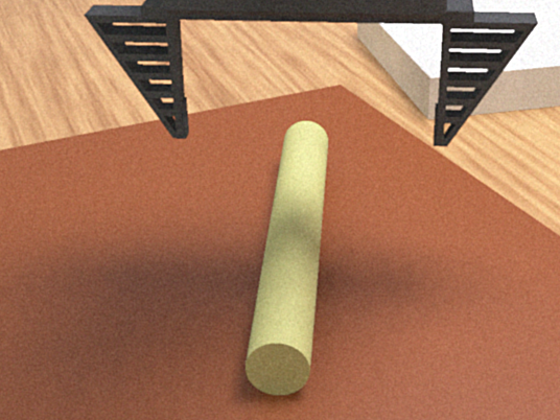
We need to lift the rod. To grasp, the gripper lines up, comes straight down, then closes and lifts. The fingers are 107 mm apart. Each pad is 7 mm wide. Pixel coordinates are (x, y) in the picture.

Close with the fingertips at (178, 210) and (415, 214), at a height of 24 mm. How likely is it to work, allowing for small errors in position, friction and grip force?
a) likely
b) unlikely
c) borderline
b
